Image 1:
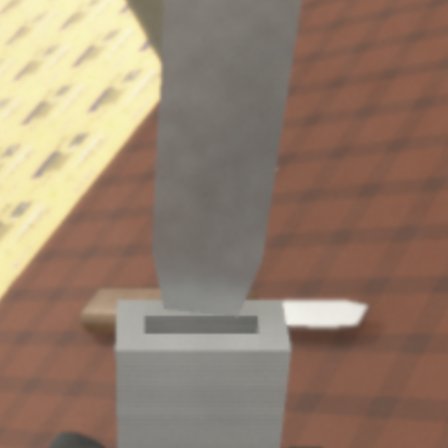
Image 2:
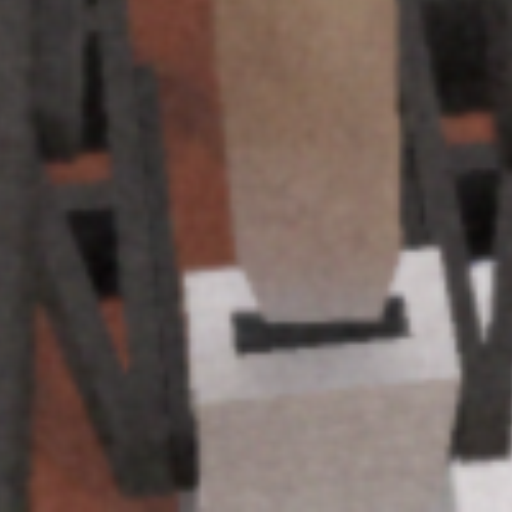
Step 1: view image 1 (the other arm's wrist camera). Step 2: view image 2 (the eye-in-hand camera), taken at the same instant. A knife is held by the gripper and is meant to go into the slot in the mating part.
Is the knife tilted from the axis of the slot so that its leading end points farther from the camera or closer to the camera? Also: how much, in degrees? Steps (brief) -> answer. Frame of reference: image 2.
If it were straight, the knife would be seen about 21° from end-on
It's seen about 30° from end-on
Its back end leans 30 - 21 = 9° farther from the camera, so its leading end points closer to the camera
So: 9° closer
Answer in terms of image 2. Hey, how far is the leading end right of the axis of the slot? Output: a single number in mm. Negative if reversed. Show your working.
Leading end at (322, 315), slot at (320, 324)
Gap along the axis ≈ 1.7 mm
Pushed straight in, it lands at (321, 325)
Its miss has a component of 1.4 px right
Scale that way ≈ 15.49 px/mm
Offset = 1.4 / 15.49 = 0.1 mm
So: 0.1
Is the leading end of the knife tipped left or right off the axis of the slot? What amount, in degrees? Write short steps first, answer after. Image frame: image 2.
Leading end at (322, 315)
20 mm back along its center line: (311, 135)
If it were straight, that would be at (329, 186)
The difference has a component of 20.4 px left
At about 17.03 px/mm, that's 20.4 / 17.03 = 1.2 mm
Its back end leans asin(1.2 / 20) = 3° that way, so its leading end points right
So: 3° right
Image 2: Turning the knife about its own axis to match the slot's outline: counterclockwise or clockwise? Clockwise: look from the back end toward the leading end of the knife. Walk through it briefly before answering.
Across its leading end, its midline runs from (265, 316) to (379, 314)
Matched to the slot, that would run from (265, 322) to (378, 308)
So it's rolled about 6° clockwise
So: counterclockwise
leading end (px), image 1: (201, 310)
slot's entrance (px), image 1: (201, 324)
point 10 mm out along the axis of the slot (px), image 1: (205, 238)
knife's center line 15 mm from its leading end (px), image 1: (213, 190)
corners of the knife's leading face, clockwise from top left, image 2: (265, 310), (379, 308), (379, 320), (265, 322)
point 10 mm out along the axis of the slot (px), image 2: (323, 263)
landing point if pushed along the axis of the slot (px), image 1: (200, 324)
